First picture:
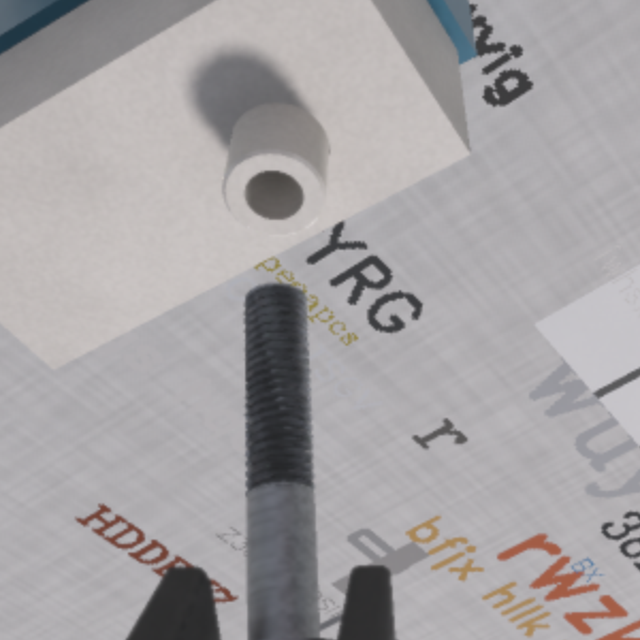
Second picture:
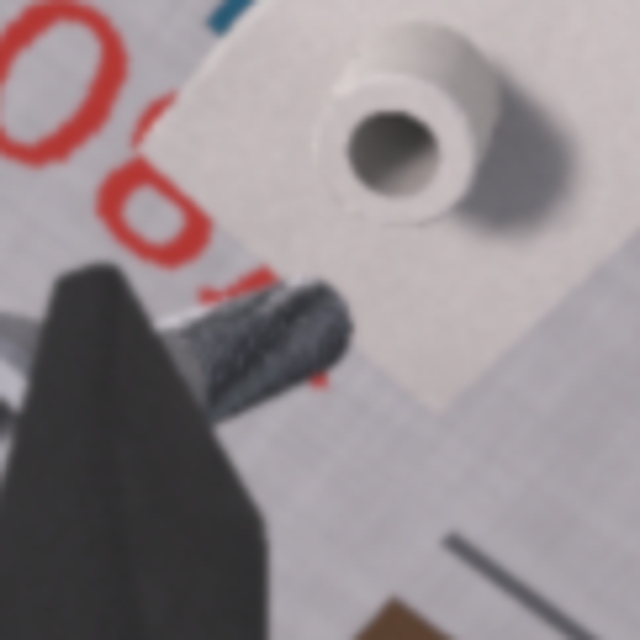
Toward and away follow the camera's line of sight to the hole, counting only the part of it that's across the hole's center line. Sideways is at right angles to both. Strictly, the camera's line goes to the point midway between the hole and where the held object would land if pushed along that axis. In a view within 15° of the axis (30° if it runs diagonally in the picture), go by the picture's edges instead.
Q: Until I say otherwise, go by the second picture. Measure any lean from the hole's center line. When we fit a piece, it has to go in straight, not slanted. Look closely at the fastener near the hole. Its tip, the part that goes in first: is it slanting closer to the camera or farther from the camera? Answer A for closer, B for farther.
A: B

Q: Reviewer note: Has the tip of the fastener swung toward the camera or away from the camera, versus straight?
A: The tip has swung 13° away from the camera.

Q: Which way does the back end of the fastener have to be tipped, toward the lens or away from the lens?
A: Away from the lens

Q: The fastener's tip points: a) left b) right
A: b

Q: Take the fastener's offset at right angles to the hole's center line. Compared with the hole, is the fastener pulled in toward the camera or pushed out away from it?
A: Pushed out

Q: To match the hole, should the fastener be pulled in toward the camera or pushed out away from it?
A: Pulled in
